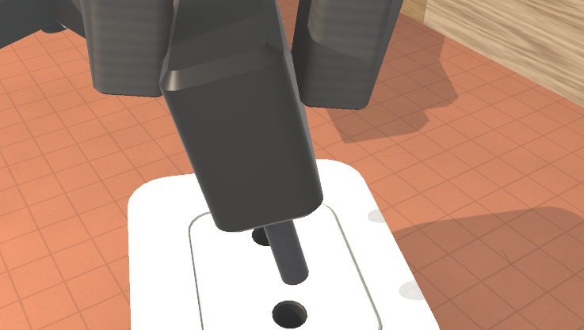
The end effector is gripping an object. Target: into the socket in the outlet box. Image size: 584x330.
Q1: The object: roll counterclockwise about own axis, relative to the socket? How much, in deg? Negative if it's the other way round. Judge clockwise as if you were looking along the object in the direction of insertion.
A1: -8
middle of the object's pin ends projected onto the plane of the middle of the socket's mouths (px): (288,279)

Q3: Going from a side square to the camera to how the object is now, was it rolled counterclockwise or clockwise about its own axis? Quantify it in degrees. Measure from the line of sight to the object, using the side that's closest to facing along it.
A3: 7° clockwise

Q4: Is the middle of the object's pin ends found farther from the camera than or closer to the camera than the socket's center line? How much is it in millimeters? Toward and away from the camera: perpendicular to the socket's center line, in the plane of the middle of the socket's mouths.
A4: 1.7 mm closer

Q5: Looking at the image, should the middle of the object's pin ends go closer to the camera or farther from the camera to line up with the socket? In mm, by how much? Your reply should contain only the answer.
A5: 1.7 mm farther
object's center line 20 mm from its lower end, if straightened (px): (294,137)
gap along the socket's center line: 10.7 mm
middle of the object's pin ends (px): (290,235)

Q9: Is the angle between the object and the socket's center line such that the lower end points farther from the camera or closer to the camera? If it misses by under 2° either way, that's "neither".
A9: neither

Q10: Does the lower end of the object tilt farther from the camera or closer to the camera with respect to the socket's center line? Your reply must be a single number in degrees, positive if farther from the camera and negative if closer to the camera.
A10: -1

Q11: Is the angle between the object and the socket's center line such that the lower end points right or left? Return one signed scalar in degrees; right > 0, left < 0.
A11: 15

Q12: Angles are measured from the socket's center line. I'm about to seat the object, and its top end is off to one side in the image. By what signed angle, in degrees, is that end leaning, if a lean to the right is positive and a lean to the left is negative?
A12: -15°
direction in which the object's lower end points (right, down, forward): [0.26, 0.81, 0.53]
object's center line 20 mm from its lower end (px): (259,138)
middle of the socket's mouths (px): (277,272)
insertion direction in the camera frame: [0.00, 0.81, 0.58]

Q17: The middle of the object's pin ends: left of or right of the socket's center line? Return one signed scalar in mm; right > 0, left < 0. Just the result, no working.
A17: 2.0

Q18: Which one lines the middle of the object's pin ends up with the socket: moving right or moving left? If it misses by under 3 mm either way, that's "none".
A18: none
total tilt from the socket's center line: 15°
